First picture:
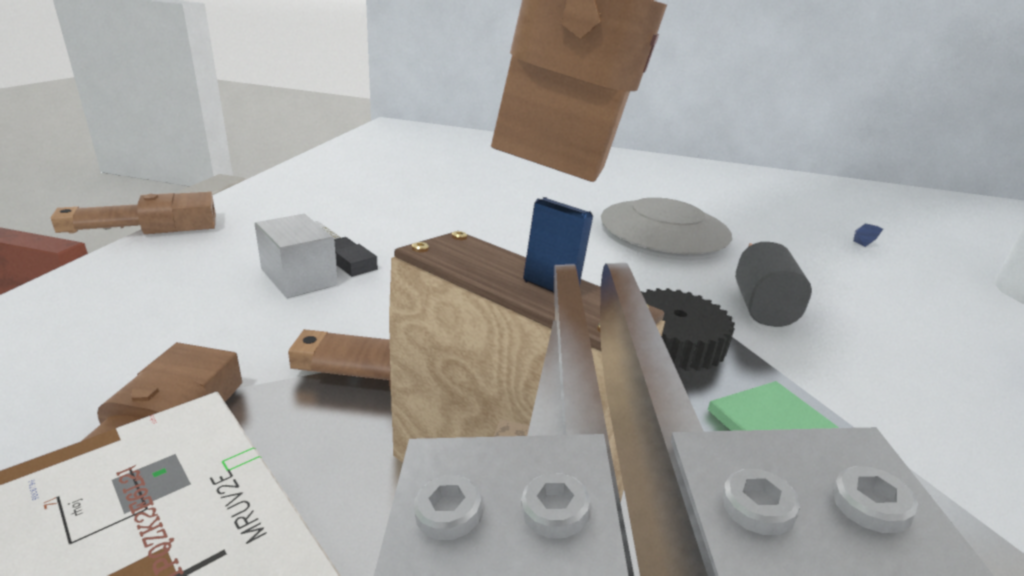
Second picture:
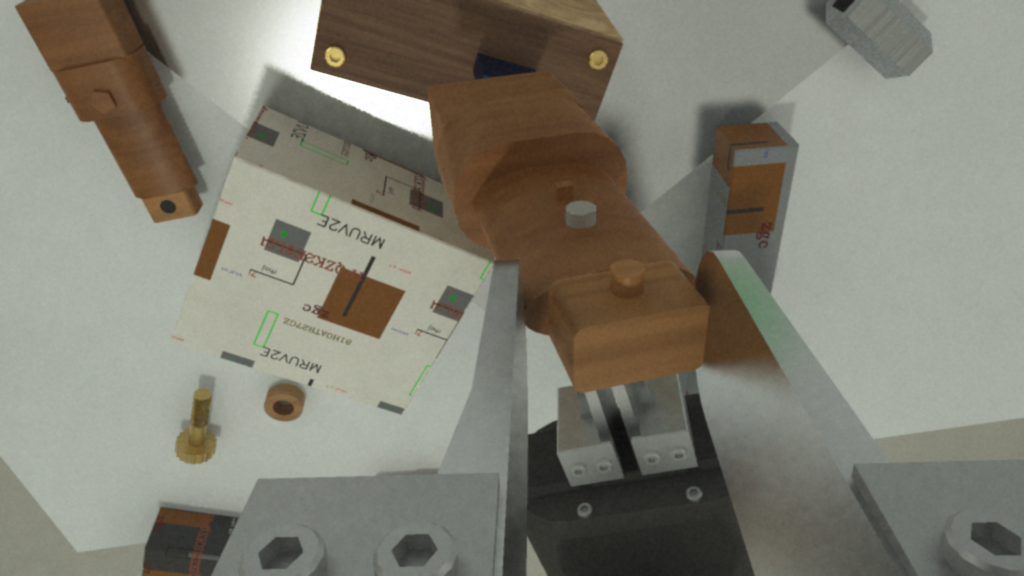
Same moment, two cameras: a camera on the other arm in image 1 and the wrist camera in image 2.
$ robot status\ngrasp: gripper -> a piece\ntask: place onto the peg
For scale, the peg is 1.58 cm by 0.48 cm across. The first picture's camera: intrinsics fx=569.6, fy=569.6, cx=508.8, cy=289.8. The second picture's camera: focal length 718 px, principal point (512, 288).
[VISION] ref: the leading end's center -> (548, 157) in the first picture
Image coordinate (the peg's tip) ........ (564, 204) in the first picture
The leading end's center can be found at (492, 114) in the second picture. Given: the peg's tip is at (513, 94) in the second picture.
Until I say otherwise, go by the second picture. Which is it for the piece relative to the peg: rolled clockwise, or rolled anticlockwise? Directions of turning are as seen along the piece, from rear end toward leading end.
Anticlockwise

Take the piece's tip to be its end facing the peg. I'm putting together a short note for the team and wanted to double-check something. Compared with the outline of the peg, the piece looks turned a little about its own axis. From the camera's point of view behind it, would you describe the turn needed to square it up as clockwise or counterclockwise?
Clockwise

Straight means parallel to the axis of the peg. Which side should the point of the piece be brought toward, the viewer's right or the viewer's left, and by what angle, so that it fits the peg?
The viewer's right, 7°

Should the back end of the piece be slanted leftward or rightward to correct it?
It should be slanted leftward.

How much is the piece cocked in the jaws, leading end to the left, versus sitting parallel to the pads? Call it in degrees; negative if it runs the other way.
15

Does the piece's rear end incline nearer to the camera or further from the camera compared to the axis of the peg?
Further

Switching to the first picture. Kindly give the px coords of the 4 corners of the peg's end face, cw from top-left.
(535, 198), (544, 196), (593, 211), (585, 214)

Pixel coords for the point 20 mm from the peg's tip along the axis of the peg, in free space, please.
(577, 127)

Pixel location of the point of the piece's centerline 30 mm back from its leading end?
(584, 33)

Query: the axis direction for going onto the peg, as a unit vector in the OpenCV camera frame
[-0.12, 0.90, 0.42]

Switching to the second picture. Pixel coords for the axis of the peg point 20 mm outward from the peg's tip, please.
(523, 121)

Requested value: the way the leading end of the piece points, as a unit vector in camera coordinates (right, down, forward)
[-0.24, -0.54, 0.81]

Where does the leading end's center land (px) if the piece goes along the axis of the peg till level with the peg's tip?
(488, 99)

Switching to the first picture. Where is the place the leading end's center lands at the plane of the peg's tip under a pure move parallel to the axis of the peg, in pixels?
(542, 201)
